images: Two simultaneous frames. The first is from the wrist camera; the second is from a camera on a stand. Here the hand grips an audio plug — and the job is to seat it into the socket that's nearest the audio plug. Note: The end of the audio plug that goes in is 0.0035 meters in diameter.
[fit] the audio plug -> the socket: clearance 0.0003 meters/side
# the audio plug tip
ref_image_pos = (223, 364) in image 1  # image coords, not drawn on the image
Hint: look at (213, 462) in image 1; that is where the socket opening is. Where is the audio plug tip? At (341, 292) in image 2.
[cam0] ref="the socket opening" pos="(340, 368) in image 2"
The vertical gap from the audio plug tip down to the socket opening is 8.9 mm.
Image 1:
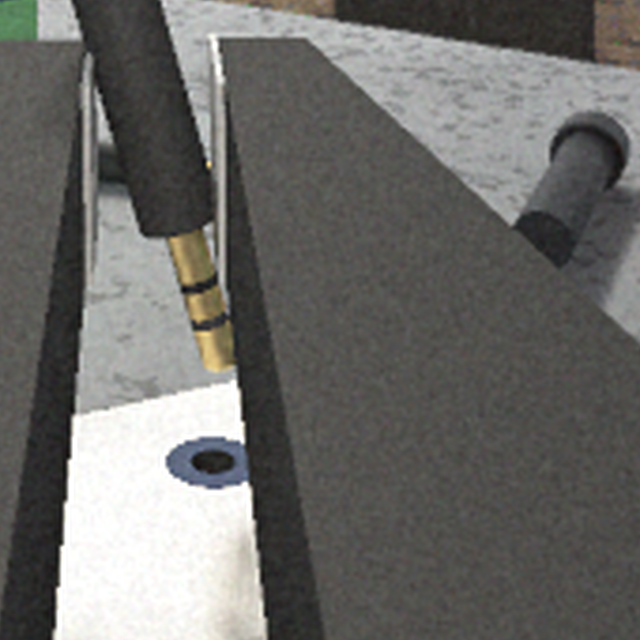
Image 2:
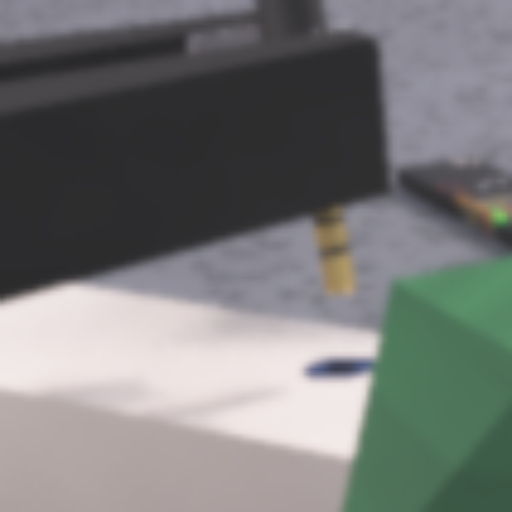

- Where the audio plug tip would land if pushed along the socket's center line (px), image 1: (223, 458)
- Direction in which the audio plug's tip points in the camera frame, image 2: [0.18, 0.98, 0.10]
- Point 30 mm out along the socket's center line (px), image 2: (316, 107)
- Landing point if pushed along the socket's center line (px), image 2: (348, 369)

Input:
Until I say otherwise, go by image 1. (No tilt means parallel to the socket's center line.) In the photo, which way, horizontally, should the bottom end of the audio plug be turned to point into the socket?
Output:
Left

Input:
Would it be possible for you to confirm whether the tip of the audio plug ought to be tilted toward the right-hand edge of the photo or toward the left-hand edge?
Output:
It ought to be tilted toward the left-hand edge.
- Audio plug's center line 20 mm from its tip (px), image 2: (309, 115)

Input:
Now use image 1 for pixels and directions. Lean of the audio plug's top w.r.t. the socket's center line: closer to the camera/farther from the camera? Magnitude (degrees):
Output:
1° farther

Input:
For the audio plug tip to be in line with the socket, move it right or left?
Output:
Left

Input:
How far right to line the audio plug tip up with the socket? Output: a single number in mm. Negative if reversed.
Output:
-1.0
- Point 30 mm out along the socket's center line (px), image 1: (210, 140)
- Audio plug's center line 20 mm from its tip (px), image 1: (161, 156)

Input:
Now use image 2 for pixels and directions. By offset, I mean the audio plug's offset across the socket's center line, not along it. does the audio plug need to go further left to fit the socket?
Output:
yes

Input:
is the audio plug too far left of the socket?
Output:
no
